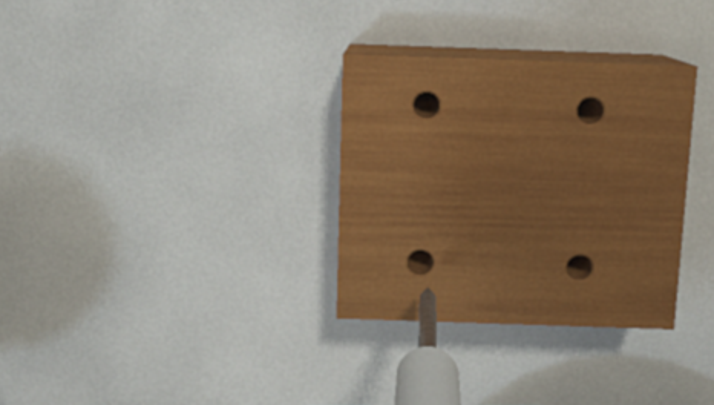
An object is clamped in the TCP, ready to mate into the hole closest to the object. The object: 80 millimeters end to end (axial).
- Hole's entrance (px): (420, 263)
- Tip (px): (427, 288)
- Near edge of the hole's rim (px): (419, 250)
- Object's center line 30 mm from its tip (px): (427, 376)
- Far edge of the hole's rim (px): (421, 275)
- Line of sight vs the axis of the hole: 20 deg
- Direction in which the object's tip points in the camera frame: [0.03, -0.19, 0.98]
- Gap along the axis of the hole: 8 mm
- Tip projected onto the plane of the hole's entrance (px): (426, 272)
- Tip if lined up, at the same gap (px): (421, 277)

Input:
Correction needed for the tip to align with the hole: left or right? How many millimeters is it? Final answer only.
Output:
Left, 1 mm

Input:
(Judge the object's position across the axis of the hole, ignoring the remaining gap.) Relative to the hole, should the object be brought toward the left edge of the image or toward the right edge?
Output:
It should be brought toward the left edge.

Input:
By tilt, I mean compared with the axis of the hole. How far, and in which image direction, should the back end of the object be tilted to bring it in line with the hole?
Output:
2° to the right

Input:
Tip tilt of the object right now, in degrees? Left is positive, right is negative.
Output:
-2°

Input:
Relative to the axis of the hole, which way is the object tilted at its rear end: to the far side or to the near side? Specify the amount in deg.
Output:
Far side, 2 deg

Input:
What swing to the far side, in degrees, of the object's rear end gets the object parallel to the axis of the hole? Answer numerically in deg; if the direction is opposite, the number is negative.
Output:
-2

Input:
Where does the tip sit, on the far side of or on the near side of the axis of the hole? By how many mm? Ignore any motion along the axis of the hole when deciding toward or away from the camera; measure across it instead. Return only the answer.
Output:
Far side, 2 mm

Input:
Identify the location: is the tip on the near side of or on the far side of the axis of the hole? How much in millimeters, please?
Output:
Far side, 2 mm
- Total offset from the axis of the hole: 2 mm
